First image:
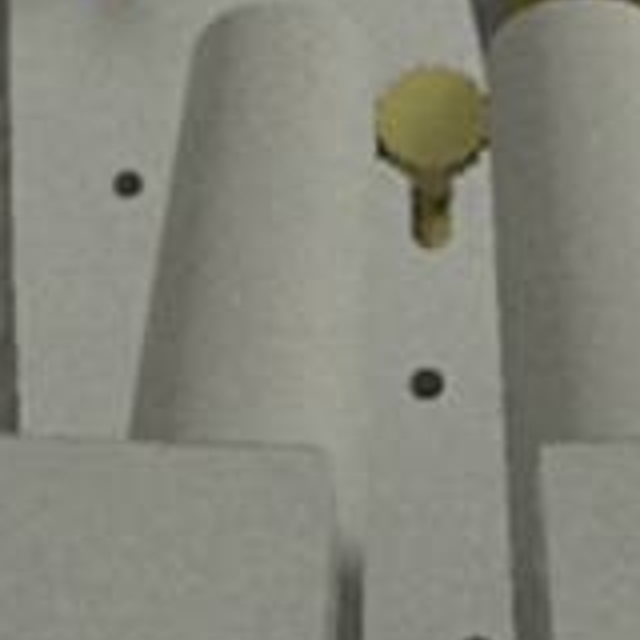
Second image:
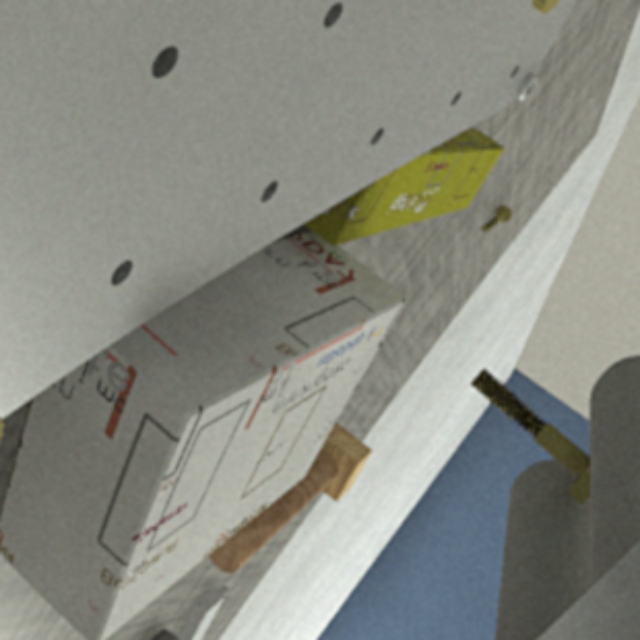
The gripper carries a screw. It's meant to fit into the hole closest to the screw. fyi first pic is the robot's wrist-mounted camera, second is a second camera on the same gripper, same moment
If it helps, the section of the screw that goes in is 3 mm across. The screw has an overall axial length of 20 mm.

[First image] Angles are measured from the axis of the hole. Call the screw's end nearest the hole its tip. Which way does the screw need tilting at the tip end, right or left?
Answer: Right

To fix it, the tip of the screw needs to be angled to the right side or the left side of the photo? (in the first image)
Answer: It needs to be angled to the right side.

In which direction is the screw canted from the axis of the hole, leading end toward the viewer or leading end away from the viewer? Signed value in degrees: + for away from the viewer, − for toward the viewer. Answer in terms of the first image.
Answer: 5.2

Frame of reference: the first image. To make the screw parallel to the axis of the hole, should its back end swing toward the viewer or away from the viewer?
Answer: Away

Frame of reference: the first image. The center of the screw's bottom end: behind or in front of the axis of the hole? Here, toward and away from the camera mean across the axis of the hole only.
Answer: In front

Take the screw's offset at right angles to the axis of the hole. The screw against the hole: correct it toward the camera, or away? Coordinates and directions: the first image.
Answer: away
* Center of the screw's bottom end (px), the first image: (431, 232)
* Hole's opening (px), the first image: (426, 384)
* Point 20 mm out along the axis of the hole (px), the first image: (413, 297)
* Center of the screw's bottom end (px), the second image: (477, 376)
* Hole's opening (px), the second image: (269, 191)
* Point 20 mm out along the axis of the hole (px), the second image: (386, 279)
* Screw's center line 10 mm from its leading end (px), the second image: (540, 430)
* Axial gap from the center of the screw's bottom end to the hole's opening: 36.3 mm
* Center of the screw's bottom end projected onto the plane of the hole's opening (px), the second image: (254, 208)
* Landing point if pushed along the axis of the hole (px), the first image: (450, 405)
